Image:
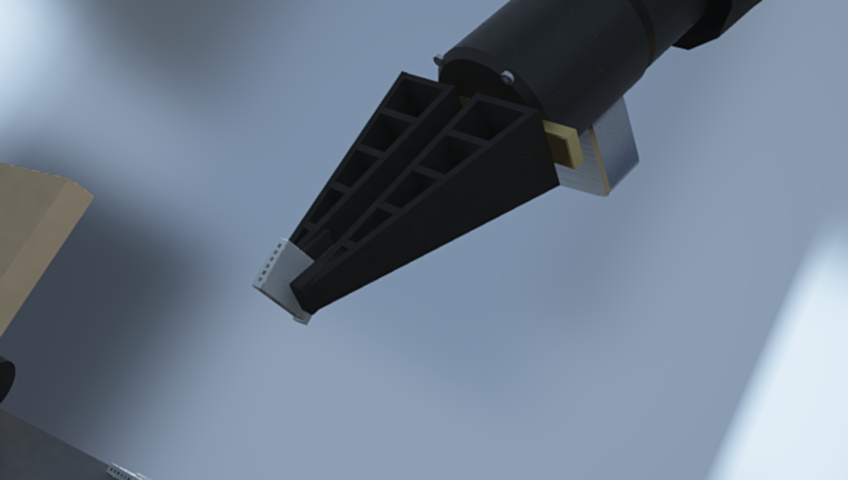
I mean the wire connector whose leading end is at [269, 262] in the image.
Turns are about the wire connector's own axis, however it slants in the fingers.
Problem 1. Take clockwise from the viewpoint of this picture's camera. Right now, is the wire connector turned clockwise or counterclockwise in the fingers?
counterclockwise
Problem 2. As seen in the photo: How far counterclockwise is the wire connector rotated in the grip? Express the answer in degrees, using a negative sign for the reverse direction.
7
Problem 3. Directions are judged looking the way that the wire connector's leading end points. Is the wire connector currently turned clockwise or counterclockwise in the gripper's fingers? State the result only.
clockwise
